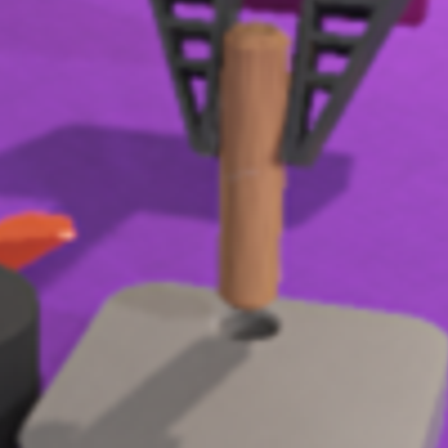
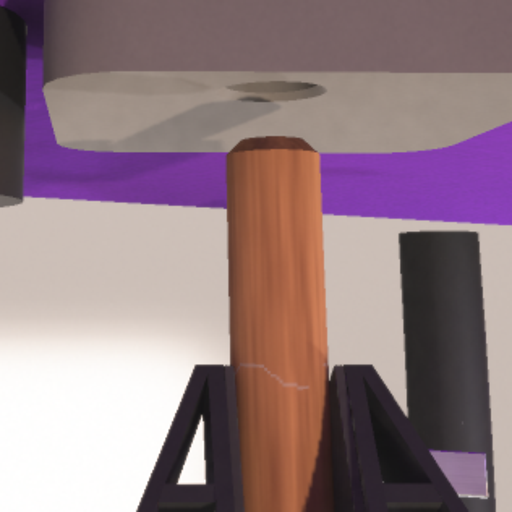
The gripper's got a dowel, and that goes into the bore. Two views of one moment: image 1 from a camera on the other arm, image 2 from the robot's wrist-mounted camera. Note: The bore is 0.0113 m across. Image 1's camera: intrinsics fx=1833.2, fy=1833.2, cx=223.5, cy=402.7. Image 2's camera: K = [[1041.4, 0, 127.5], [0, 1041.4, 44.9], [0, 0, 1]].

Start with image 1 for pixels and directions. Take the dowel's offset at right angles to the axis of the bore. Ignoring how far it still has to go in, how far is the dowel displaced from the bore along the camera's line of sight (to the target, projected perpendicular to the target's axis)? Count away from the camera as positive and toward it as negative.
-2 mm
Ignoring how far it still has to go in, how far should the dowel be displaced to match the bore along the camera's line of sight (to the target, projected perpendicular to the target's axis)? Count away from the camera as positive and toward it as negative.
+2 mm
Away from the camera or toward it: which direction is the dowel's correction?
Away from the camera.
